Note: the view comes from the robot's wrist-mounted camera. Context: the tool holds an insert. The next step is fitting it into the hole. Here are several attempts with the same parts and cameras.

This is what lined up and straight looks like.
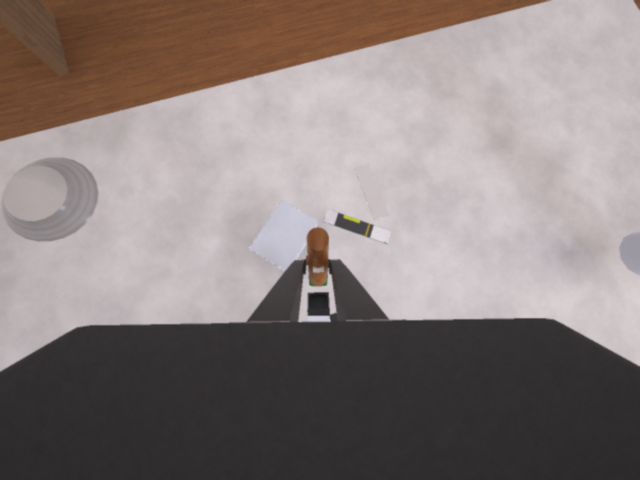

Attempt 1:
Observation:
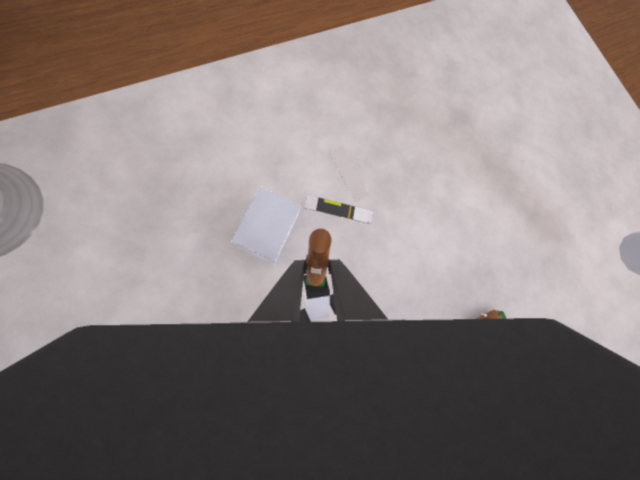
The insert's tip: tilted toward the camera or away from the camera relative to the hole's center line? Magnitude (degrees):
Away, 2.9 deg

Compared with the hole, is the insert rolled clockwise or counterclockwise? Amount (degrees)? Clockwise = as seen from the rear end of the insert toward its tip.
Clockwise, 16.6 deg

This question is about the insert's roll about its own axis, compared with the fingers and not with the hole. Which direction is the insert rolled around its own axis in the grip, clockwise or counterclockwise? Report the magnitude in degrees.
Clockwise, 7.4 deg

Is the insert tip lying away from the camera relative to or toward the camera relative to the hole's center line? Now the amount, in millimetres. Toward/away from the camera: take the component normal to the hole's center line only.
Toward, 4.2 mm

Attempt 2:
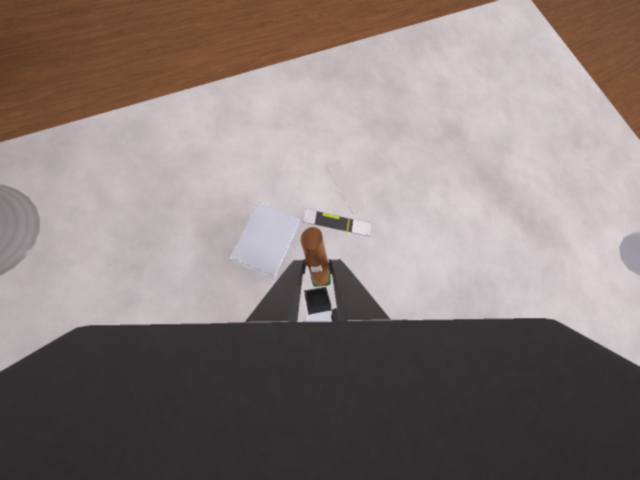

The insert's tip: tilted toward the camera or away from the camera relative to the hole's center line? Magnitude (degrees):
Away, 0.7 deg

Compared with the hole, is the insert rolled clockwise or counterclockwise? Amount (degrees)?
Clockwise, 10.6 deg

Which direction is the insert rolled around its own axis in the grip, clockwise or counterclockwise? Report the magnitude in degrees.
0.0 deg

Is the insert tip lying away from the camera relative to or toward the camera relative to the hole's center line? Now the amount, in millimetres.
Away, 3.1 mm

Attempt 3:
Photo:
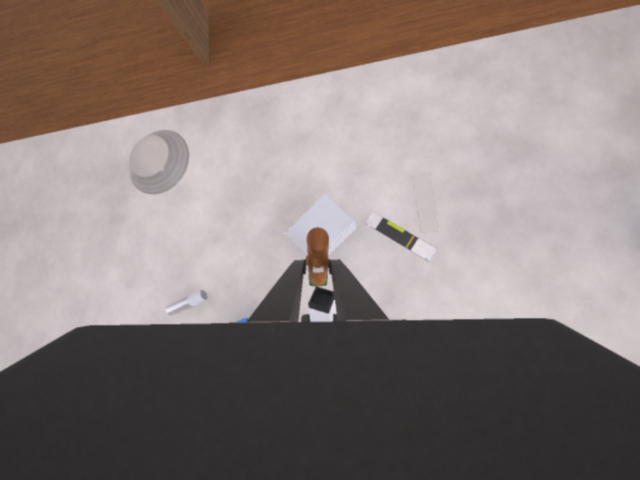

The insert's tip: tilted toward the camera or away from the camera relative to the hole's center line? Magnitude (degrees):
Toward, 0.5 deg

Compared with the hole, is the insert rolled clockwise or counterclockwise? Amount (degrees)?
Counterclockwise, 21.2 deg

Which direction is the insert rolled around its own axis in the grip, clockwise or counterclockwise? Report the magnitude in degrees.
0.0 deg

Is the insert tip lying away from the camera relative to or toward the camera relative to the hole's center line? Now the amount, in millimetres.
Toward, 4.1 mm

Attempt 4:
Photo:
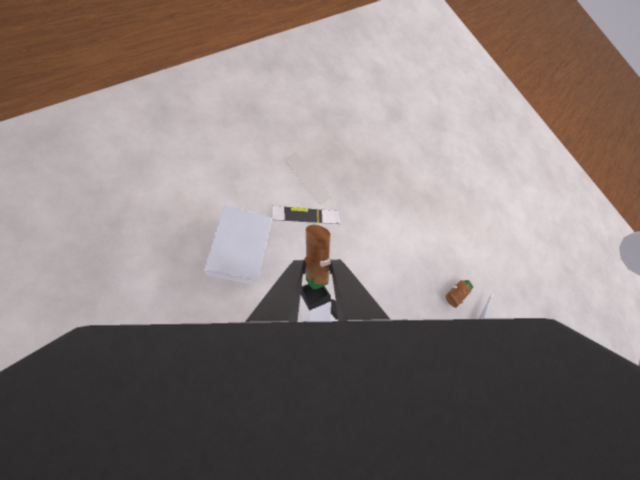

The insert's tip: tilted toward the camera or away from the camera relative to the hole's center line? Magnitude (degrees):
Toward, 11.0 deg

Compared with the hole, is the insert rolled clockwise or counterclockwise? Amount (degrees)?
Counterclockwise, 3.0 deg

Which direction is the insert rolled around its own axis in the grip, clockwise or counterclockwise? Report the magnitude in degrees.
Counterclockwise, 28.5 deg

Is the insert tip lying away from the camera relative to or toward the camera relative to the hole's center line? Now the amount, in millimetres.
Away, 1.1 mm

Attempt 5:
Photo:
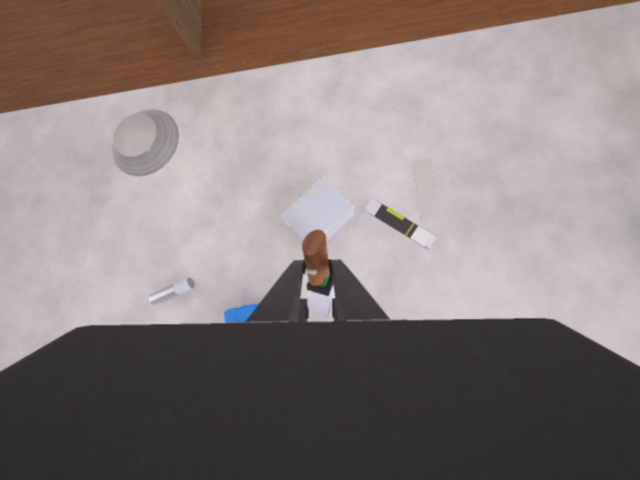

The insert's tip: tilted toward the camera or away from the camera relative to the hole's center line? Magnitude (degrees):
Away, 5.7 deg

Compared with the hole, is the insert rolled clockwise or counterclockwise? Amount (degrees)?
Clockwise, 1.5 deg

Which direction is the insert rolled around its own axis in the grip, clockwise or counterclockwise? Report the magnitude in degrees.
Clockwise, 21.5 deg

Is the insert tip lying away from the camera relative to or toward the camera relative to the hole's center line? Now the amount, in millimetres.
Toward, 5.0 mm

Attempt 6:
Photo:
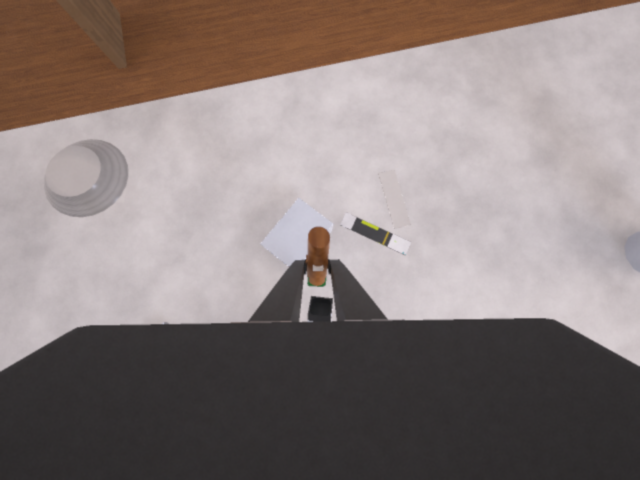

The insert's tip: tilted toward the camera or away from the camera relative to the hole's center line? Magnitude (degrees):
Toward, 2.3 deg

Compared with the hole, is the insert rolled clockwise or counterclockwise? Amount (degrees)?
Counterclockwise, 8.1 deg

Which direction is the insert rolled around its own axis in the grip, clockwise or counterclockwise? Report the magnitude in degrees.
Counterclockwise, 0.1 deg

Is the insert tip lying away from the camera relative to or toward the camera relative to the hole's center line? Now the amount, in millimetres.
Away, 7.5 mm

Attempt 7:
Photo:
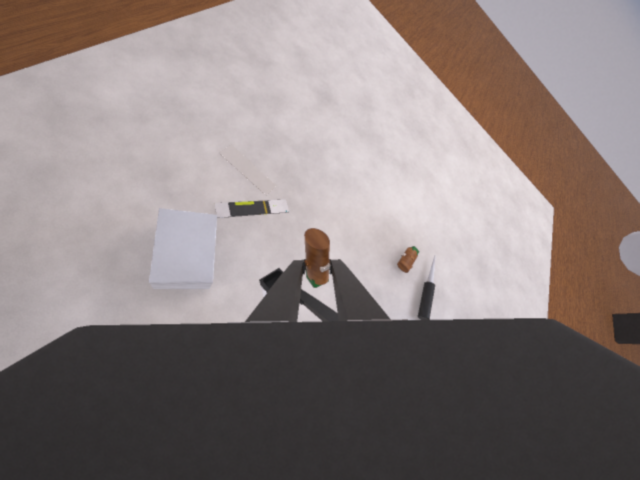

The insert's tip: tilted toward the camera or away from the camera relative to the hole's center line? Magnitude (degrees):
0.0 deg

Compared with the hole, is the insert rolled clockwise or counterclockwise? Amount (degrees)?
Clockwise, 10.1 deg

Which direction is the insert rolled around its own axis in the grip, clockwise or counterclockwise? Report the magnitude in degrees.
Counterclockwise, 29.7 deg
